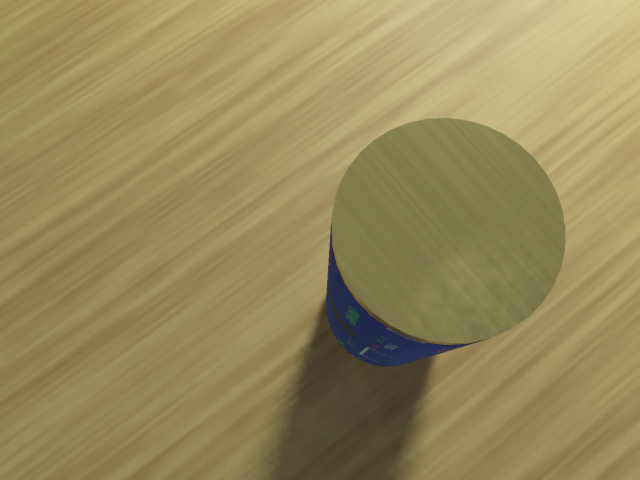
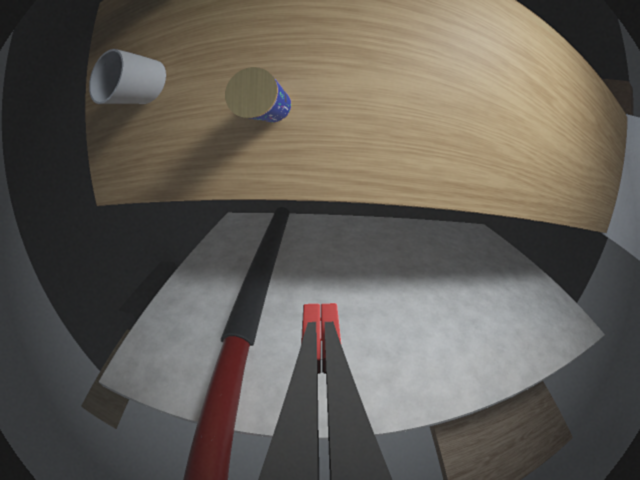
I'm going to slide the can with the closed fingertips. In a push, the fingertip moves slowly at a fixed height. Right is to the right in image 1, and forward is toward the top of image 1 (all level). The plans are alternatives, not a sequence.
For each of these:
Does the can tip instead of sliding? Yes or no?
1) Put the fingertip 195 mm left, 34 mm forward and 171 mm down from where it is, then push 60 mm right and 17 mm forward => Yes
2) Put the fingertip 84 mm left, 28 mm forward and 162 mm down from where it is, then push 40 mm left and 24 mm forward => Yes
